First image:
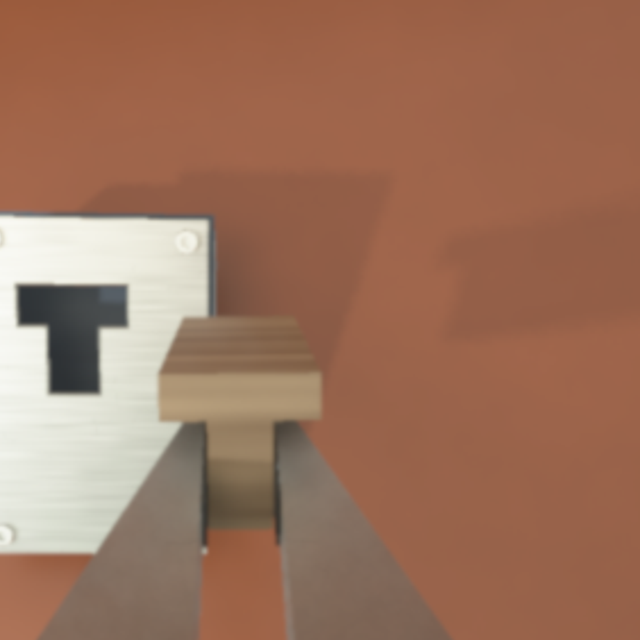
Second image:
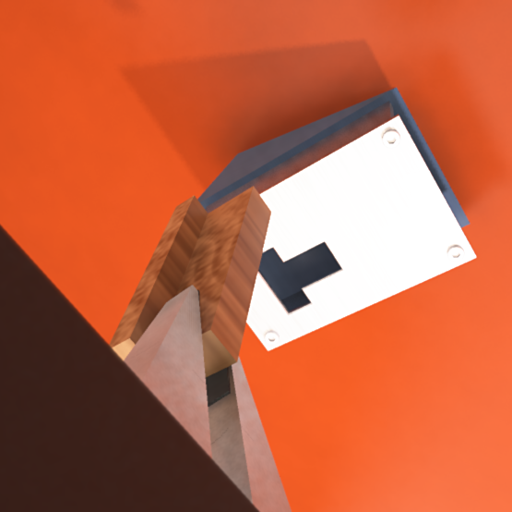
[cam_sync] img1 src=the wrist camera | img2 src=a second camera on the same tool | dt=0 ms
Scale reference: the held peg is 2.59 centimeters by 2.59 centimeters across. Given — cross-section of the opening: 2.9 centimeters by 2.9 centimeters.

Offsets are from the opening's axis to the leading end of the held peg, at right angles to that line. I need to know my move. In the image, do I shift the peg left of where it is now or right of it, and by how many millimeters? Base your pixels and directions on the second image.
Right of it, 28.7 mm
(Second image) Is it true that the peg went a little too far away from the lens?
No
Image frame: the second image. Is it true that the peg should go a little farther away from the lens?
Yes
